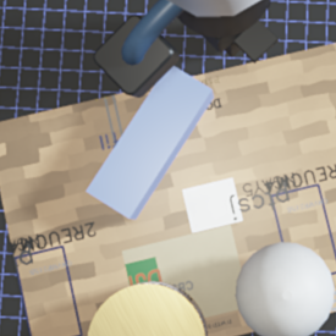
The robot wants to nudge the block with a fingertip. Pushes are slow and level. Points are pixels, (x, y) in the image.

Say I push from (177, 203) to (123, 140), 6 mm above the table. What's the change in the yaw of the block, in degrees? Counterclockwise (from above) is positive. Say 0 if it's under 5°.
-46
